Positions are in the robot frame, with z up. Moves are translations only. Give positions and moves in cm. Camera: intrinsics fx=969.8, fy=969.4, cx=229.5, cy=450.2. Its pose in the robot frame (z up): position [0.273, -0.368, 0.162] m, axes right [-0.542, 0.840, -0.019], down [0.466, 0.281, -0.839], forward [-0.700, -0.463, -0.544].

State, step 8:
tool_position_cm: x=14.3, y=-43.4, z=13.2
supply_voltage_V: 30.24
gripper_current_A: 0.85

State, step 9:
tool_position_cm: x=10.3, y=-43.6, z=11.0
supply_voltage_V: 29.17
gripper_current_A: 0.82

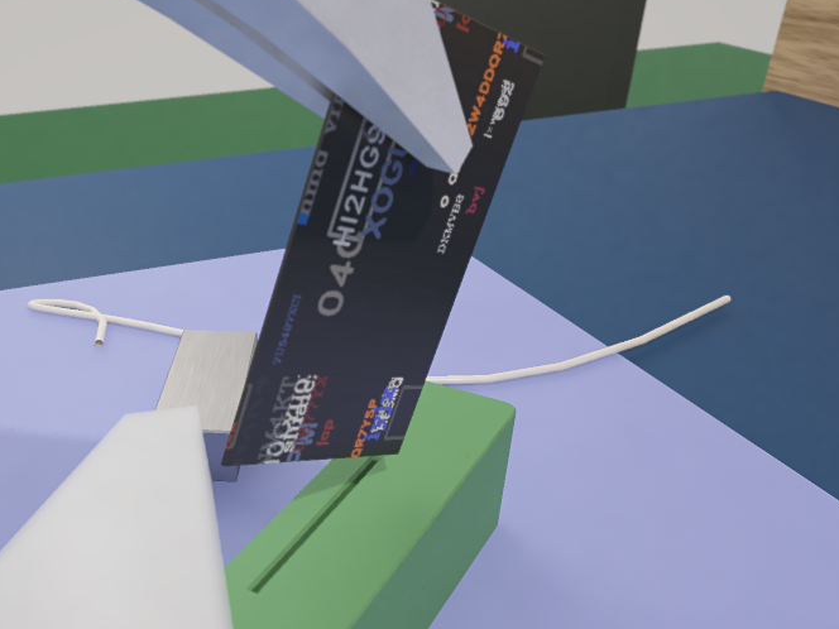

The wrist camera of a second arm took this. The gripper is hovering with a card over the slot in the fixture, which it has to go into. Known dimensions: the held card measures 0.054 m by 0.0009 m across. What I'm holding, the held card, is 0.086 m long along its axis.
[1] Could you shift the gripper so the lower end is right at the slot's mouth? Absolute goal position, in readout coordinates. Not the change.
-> x=10.1, y=-43.6, z=9.4
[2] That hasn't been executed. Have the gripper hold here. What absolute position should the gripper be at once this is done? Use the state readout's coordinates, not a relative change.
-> x=10.3, y=-43.6, z=11.0
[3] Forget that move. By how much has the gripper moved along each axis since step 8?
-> x=-4.0, y=-0.2, z=-2.2
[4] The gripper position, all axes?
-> x=10.3, y=-43.6, z=11.0
